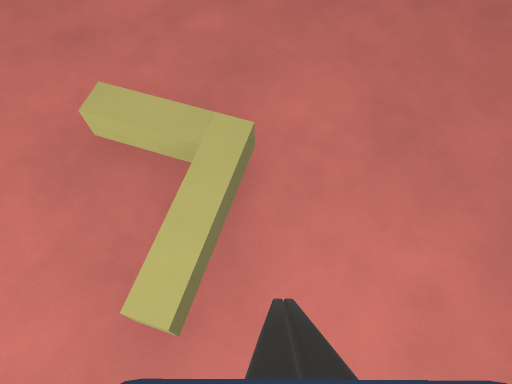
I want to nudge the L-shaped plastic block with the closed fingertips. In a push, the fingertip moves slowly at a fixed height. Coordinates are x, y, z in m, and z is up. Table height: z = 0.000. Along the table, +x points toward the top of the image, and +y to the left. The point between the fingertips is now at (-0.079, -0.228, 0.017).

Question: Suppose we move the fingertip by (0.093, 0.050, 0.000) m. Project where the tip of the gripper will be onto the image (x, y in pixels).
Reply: (187, 134)

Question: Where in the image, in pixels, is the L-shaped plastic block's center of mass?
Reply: (179, 176)

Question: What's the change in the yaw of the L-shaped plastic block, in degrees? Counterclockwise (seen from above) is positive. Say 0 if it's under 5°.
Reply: 13
